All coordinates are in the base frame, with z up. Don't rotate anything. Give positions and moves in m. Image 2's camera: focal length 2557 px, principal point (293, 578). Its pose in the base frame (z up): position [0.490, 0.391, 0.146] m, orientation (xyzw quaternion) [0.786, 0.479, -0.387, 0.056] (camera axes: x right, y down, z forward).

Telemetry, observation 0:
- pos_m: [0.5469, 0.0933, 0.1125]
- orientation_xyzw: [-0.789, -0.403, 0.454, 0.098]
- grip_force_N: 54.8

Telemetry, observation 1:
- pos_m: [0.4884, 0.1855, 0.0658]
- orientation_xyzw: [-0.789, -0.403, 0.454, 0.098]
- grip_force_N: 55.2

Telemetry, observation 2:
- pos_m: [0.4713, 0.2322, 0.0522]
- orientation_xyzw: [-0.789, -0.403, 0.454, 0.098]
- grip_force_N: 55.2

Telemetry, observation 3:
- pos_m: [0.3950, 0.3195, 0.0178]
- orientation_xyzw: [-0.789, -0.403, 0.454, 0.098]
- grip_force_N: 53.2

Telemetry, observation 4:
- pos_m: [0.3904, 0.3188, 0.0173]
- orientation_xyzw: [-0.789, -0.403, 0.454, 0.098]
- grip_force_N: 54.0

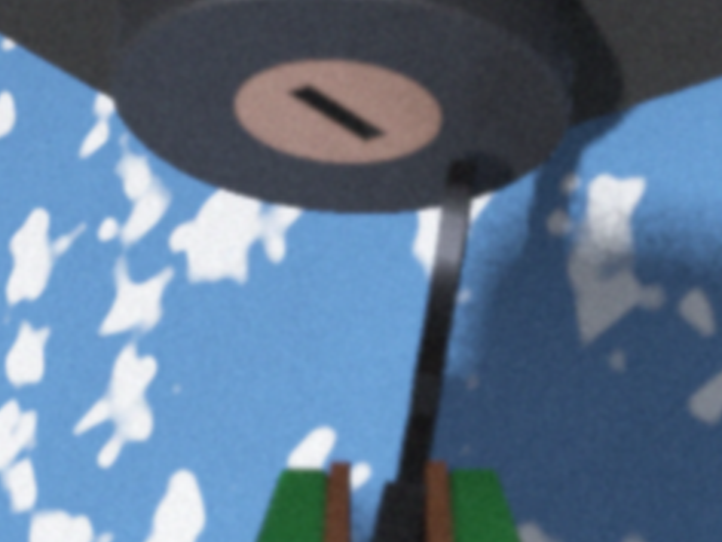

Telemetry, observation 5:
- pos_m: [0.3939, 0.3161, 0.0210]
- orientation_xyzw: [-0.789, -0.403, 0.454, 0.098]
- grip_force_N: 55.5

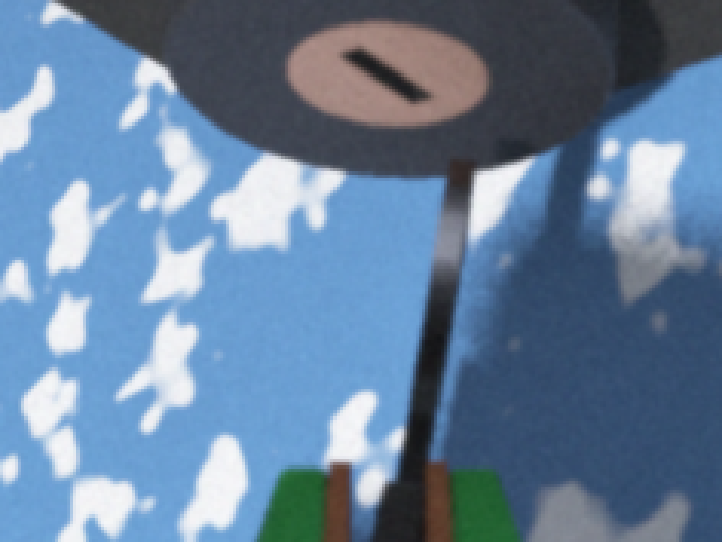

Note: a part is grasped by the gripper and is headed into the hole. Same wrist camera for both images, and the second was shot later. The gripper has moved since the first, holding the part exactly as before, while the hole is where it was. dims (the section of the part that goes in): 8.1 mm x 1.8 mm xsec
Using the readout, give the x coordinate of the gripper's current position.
0.3939

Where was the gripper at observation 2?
[0.4713, 0.2322, 0.0522]

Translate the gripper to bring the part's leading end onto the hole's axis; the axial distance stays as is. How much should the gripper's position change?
[-0.0016, -0.0034, 0.0044]
